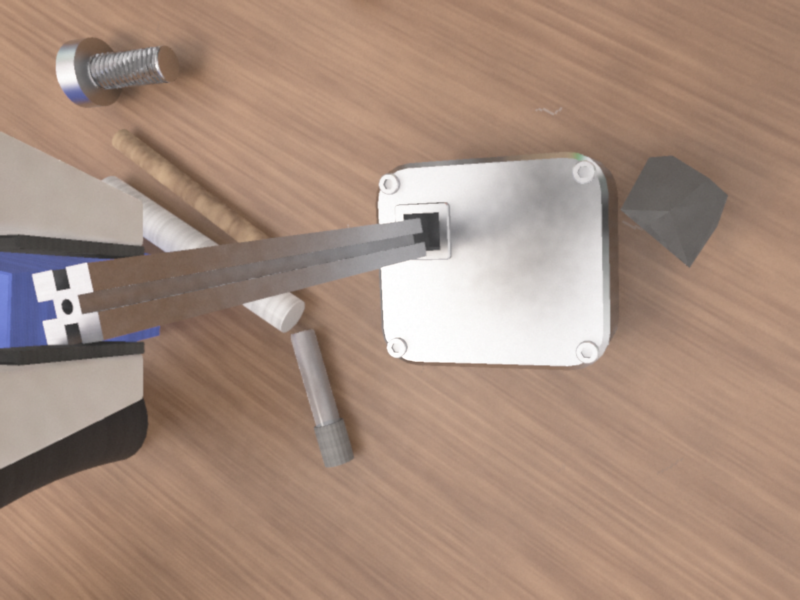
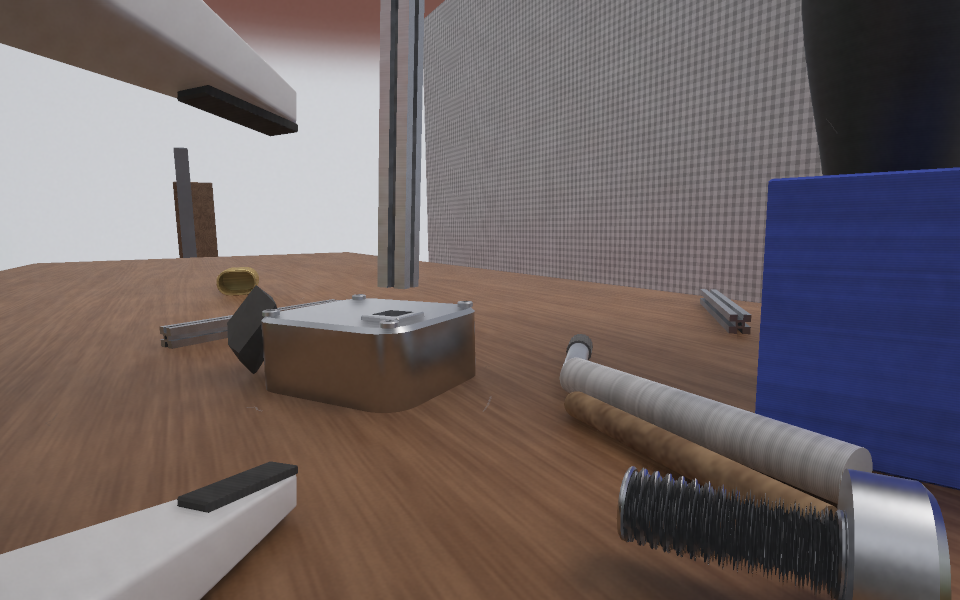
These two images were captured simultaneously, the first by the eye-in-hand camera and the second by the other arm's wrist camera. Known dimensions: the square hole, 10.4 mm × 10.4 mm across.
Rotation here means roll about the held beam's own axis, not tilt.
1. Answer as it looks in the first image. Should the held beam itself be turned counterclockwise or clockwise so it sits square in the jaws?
Clockwise

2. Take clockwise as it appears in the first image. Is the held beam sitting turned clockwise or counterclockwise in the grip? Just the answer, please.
Counterclockwise

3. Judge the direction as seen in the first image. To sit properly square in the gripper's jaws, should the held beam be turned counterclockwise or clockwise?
Clockwise

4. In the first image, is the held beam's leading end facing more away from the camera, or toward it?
Away
